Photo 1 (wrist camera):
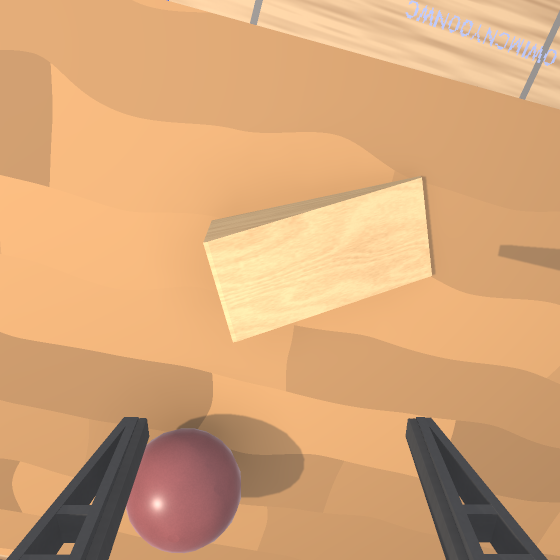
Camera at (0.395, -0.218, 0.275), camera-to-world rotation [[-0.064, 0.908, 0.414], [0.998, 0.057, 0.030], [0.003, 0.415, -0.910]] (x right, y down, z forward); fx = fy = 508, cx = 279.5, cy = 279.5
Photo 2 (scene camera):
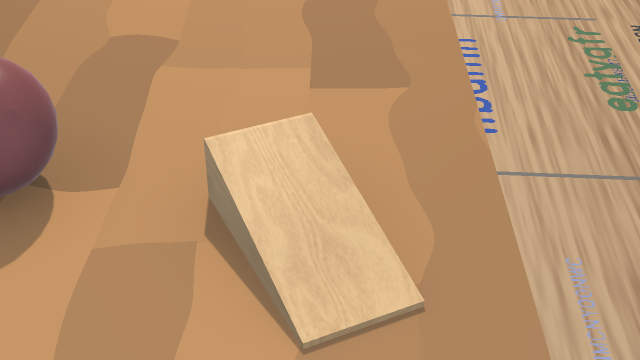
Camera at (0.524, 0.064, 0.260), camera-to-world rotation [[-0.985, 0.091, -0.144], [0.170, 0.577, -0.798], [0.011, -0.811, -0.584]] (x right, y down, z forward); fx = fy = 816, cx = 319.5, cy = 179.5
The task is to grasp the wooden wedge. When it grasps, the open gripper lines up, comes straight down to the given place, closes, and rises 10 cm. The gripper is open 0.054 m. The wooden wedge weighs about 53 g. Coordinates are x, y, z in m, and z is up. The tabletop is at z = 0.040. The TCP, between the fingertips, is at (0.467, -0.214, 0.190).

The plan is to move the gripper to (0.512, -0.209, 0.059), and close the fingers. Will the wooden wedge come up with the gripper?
No.

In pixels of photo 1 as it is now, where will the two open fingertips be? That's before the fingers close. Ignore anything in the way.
(227, 315) and (338, 316)

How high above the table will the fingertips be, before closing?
0.019 m
